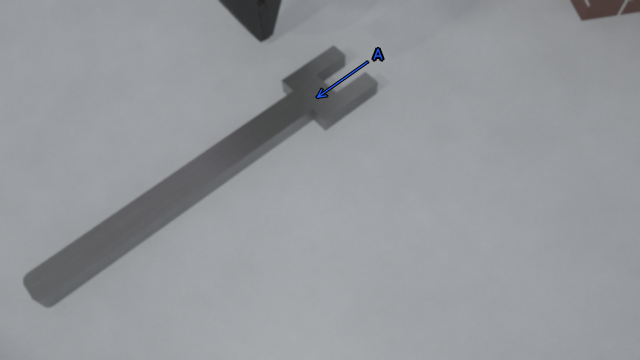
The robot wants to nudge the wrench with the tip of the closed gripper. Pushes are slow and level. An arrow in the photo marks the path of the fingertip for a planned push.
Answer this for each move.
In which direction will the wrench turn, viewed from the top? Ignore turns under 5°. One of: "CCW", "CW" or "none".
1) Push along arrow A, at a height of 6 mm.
none
